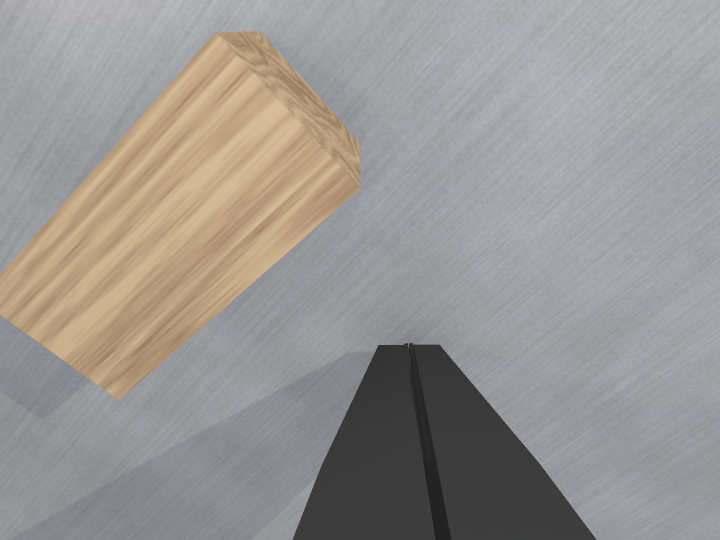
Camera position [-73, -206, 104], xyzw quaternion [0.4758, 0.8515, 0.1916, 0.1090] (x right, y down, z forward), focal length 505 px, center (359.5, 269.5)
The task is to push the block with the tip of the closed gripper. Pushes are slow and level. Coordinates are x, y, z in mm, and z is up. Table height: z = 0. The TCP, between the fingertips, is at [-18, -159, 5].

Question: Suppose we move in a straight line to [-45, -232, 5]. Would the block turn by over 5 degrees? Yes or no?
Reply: Yes

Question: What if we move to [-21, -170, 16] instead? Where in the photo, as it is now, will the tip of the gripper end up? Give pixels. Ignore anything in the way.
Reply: [376, 362]

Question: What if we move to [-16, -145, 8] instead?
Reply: [453, 401]
